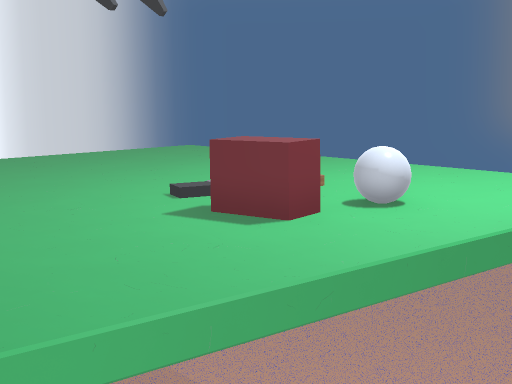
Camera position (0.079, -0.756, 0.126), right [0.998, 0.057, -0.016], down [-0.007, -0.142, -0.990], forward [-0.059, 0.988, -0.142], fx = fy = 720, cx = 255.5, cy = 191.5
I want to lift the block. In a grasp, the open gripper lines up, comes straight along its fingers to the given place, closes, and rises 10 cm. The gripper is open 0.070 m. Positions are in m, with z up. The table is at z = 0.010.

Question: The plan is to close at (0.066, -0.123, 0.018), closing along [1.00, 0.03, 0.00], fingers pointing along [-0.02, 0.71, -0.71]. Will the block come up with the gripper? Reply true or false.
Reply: false
